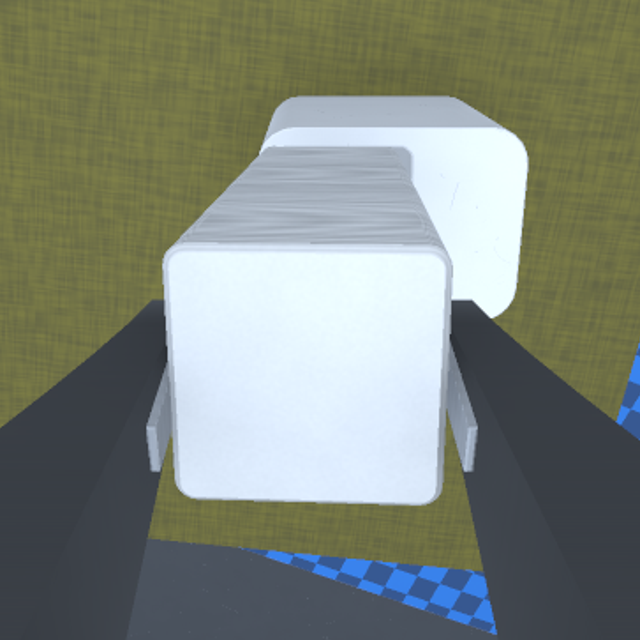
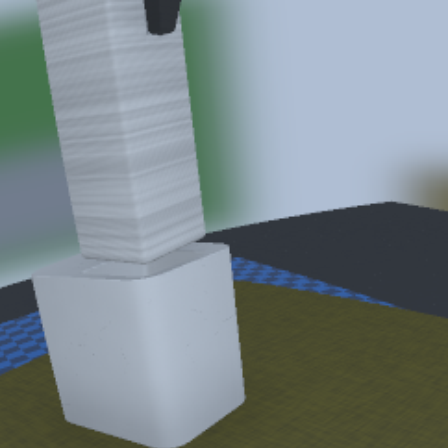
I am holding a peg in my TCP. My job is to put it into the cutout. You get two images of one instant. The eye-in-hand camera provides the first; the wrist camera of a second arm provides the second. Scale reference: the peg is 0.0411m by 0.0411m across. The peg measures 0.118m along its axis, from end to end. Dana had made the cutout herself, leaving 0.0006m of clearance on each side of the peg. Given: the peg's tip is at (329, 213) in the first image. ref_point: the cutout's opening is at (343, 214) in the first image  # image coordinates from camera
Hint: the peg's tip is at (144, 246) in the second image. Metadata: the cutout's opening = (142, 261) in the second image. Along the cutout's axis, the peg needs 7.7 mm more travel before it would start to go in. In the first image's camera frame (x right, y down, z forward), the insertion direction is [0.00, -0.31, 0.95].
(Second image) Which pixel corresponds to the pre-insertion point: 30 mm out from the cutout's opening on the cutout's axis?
(133, 197)
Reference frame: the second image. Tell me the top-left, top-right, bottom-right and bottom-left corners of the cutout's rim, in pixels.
(77, 273), (141, 248), (208, 251), (144, 276)
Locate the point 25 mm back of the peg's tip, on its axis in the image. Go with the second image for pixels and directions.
(135, 193)
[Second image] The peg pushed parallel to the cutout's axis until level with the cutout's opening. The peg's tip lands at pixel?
(146, 263)
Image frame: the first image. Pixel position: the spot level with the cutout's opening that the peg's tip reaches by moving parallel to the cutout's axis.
(329, 206)
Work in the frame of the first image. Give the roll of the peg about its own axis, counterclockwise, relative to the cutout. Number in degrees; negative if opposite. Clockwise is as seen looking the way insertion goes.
0
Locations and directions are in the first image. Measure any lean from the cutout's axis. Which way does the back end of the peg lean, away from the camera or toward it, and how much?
Toward the camera, 4 degrees.
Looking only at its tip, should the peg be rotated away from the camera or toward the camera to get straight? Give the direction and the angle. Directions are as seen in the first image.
Toward the camera, 4°
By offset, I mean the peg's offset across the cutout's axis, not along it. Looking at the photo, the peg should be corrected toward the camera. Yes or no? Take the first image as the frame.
No
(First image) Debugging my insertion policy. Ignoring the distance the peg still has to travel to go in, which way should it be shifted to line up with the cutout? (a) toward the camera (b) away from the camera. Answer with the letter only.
b
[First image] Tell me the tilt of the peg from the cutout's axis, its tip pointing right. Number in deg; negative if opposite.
2
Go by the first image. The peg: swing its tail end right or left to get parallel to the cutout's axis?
Right
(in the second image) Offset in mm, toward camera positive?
4.9 mm
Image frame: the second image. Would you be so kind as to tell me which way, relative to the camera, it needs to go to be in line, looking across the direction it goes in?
Away from the camera
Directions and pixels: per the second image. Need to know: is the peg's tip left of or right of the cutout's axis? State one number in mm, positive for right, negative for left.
1.5
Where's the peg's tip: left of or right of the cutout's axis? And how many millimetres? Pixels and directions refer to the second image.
1.5 mm right
